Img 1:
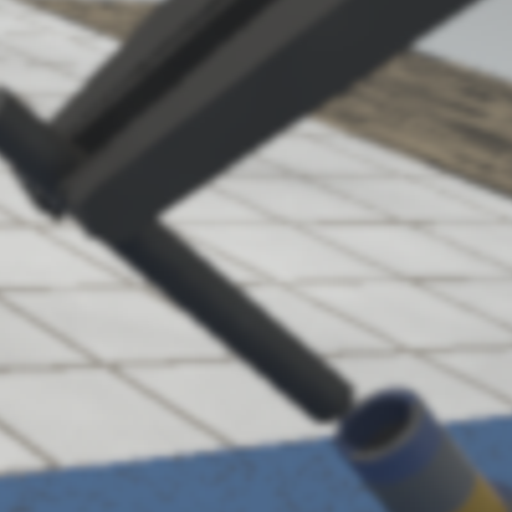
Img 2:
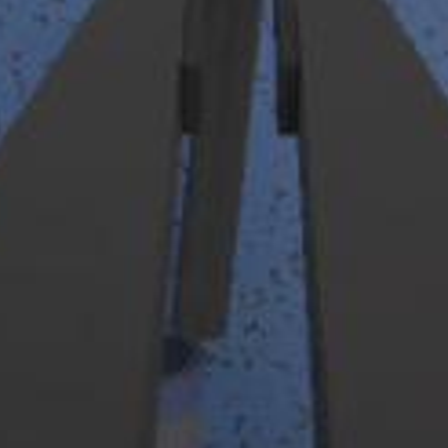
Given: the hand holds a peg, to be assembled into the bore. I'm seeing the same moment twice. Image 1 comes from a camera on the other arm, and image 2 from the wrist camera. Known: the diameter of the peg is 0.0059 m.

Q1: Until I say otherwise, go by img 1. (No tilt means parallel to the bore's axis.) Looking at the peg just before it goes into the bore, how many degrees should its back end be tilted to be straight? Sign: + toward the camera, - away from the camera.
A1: +4°
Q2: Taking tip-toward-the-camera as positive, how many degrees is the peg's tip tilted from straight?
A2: 4 degrees
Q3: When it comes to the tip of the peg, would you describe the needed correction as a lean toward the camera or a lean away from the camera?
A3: Away
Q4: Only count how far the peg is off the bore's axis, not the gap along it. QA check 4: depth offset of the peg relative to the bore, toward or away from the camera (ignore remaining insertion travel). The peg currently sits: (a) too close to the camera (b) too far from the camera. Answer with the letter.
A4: b
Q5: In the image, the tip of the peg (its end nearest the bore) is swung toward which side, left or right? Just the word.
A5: right
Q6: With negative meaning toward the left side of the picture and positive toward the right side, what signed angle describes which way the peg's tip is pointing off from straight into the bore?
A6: +9°
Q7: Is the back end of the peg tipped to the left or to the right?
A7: left
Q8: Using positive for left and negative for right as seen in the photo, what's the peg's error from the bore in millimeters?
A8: +2 mm
